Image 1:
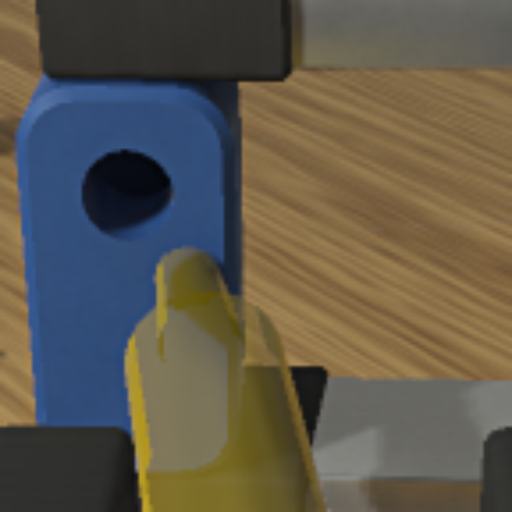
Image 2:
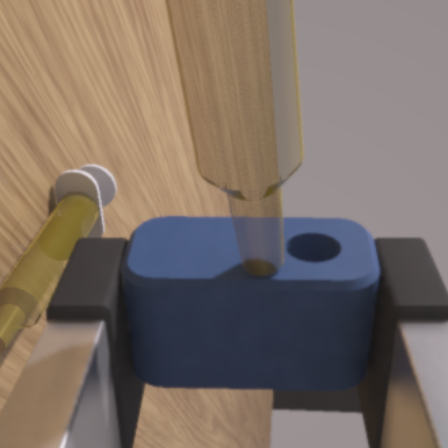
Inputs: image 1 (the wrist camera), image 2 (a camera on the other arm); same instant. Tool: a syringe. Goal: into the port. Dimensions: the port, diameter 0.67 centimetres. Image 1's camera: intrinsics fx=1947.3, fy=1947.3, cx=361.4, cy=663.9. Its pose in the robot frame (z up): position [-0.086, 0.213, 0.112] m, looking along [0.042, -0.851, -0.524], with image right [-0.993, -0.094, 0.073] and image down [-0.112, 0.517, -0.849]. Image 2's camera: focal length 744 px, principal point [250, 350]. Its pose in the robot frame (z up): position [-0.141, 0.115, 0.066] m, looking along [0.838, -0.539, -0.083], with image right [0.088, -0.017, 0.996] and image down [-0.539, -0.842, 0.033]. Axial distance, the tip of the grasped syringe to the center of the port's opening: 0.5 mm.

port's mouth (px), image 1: [127, 195]
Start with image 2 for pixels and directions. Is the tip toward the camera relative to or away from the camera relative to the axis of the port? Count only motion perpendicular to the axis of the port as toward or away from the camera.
toward
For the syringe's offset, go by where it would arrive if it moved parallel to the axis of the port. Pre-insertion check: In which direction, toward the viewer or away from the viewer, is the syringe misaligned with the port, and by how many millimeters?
Toward the viewer, 4.3 mm
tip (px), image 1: [187, 277]
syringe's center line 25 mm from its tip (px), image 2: [235, 49]
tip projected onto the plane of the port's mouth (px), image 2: [263, 265]
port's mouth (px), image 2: [313, 247]
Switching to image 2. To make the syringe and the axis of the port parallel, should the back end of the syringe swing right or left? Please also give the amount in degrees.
right, 5.8 deg
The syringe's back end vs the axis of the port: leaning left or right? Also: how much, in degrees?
left, 5.8 deg
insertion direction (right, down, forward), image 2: [0.00, 0.77, 0.64]
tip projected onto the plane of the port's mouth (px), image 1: [188, 274]
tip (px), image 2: [263, 262]
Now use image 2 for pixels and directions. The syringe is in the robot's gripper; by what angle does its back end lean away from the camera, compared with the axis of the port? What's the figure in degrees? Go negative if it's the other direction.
-7.8
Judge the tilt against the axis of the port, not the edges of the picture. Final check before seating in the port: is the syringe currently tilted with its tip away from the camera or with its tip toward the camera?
It is tilted with its tip 7.8° away from the camera.
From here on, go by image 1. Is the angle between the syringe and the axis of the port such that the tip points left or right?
left
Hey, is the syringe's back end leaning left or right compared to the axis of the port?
right
